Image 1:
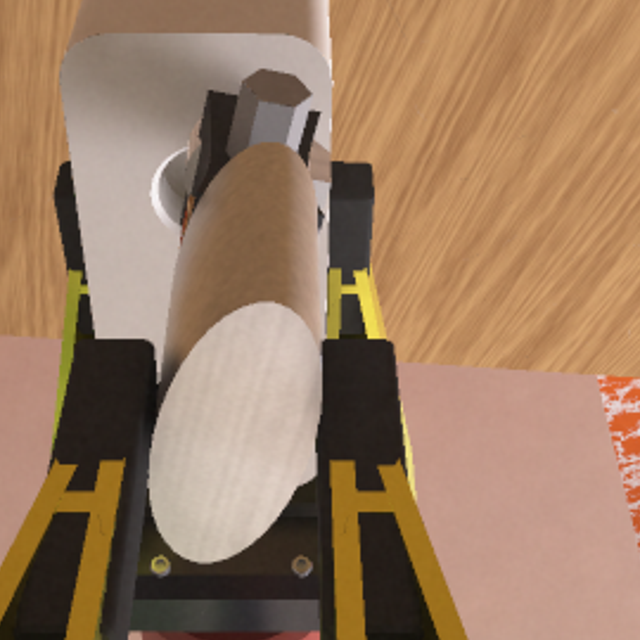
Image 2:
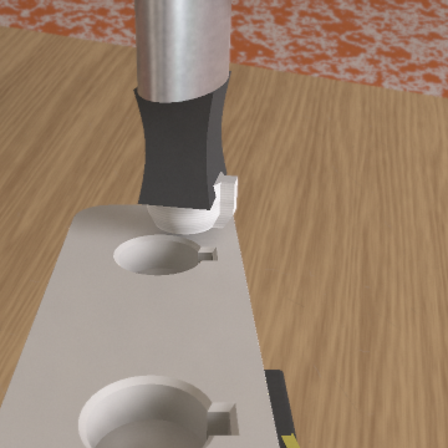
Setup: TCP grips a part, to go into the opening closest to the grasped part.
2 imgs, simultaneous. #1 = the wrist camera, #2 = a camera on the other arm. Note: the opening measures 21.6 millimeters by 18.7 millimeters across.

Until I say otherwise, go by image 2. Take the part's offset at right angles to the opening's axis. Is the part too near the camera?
No
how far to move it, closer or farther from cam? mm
closer, 13 mm
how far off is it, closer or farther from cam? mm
farther, 13 mm
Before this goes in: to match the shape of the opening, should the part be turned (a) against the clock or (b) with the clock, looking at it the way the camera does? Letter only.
a
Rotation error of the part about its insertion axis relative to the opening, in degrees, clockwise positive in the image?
+13
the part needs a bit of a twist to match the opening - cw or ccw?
ccw
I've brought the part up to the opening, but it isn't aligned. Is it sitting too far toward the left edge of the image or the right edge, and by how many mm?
The right edge, 6 mm
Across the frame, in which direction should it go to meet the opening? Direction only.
left
